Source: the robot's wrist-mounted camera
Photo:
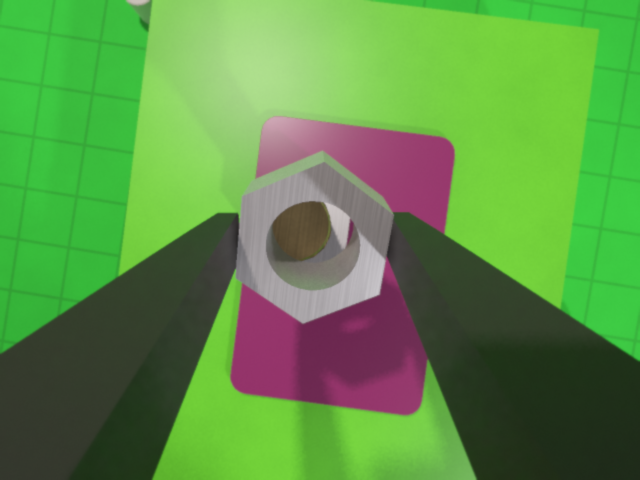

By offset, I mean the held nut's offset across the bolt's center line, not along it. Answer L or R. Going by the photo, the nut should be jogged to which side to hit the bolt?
L

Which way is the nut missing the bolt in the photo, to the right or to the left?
It's missing it to the right.

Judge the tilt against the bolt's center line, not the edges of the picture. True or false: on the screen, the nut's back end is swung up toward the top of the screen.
False

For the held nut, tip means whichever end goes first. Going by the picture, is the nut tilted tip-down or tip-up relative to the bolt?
tip-up

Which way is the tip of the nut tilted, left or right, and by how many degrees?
Left, 1.6 degrees

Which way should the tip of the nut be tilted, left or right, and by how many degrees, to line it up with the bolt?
Right, 1.6 degrees
